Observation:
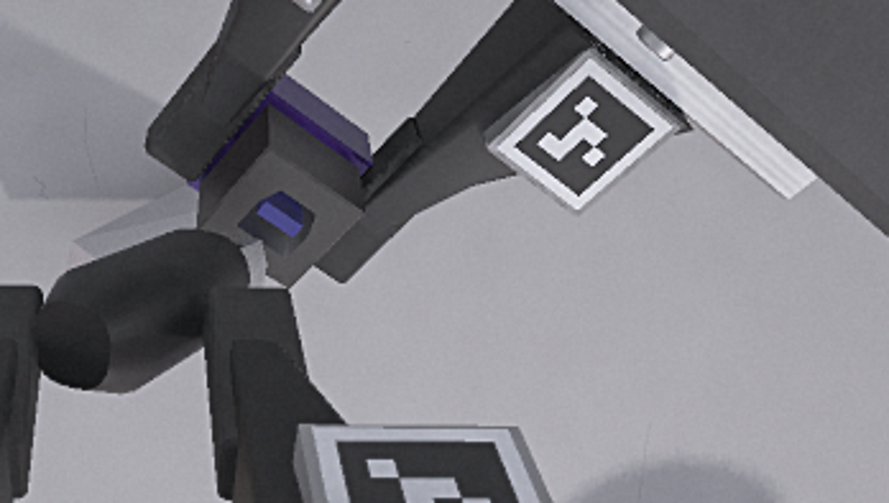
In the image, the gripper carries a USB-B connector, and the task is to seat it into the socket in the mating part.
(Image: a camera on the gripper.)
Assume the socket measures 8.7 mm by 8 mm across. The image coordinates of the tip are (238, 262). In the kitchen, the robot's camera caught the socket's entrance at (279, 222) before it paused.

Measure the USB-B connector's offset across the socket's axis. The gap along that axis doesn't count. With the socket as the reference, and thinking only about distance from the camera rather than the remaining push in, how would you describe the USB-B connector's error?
Further from the camera than the target
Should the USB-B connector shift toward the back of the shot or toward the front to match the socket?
Toward the front
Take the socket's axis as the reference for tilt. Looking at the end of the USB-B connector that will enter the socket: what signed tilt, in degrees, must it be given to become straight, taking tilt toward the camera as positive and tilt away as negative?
22°
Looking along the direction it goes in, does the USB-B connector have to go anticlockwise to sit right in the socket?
No
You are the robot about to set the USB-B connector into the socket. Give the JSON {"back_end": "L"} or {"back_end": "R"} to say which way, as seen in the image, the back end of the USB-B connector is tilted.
{"back_end": "L"}
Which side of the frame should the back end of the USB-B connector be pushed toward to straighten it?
Right
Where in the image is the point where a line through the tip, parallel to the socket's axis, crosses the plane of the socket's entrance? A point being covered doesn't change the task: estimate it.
(239, 229)
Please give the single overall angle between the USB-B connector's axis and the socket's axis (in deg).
30
